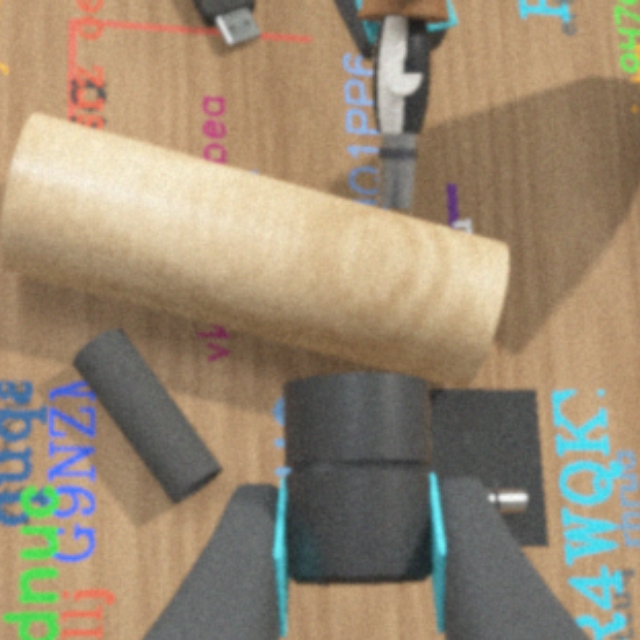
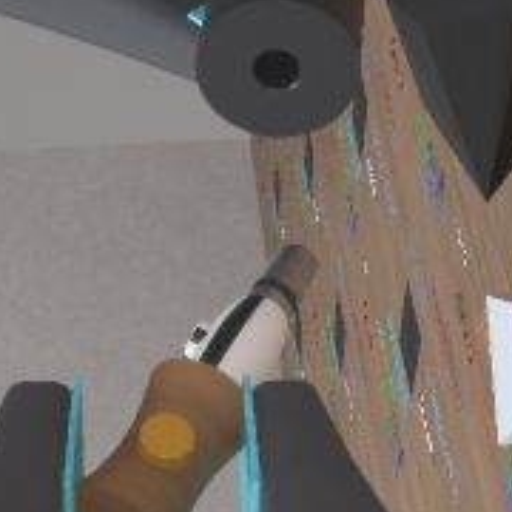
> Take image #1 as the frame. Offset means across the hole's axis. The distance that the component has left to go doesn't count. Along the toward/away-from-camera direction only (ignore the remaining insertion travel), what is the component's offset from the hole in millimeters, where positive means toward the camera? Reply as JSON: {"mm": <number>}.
{"mm": -5}
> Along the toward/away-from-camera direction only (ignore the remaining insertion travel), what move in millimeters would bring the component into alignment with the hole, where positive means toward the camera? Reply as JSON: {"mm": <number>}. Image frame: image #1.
{"mm": 5}
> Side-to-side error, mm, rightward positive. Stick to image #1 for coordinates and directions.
6 mm
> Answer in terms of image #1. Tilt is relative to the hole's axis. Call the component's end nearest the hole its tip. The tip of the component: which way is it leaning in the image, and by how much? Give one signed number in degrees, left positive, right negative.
4°
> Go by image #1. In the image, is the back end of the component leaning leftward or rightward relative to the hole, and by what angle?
Rightward, 4°
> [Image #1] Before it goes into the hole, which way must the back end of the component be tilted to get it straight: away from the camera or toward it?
The back end must be tilted 19° away from the camera.
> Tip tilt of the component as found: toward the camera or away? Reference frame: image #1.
As found, the tip is tilted 19° away from the camera.
